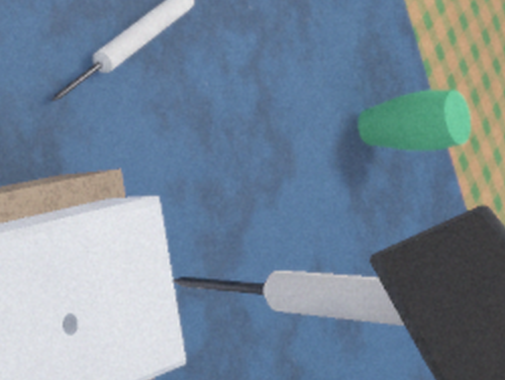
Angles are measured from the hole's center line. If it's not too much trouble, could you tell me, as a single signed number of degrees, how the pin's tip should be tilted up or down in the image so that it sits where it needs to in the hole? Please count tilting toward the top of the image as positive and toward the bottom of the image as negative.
-3.2°

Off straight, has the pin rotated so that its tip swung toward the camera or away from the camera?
Away from the camera

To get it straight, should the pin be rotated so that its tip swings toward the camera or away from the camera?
Toward the camera

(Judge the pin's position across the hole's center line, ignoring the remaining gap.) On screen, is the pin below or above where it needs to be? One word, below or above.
above

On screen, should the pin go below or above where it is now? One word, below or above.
below

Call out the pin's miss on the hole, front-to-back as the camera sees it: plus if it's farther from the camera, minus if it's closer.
-3.5 mm

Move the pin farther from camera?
Yes
